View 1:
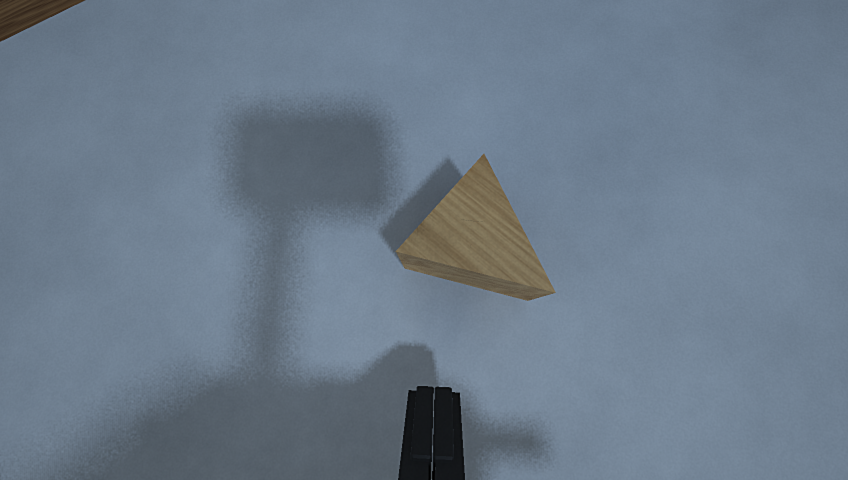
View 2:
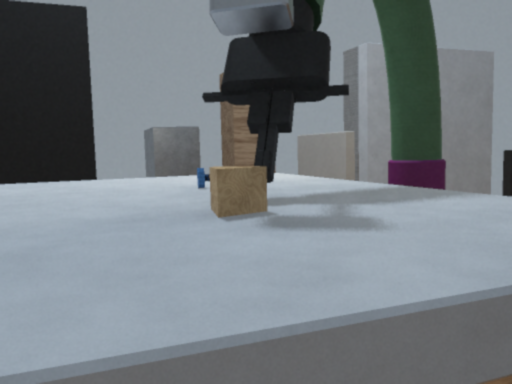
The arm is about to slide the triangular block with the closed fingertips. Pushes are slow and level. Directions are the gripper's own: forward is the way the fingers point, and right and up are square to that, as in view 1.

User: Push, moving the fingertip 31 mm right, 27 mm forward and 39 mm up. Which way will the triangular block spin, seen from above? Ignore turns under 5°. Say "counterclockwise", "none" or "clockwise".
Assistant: counterclockwise

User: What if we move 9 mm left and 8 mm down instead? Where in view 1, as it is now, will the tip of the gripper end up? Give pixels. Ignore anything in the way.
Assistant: (405, 424)

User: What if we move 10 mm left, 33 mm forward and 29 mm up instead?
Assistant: (408, 268)

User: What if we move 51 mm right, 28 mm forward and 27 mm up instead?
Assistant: (586, 285)
